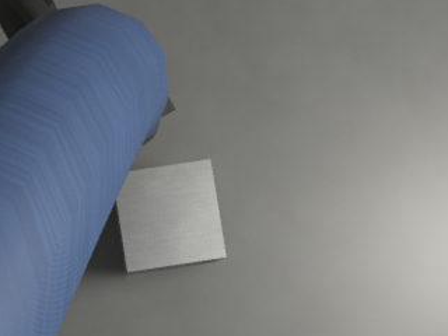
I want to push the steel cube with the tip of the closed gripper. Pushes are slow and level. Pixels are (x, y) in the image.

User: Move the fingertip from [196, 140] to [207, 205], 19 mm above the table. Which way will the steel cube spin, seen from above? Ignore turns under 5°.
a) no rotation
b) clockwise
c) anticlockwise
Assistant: b
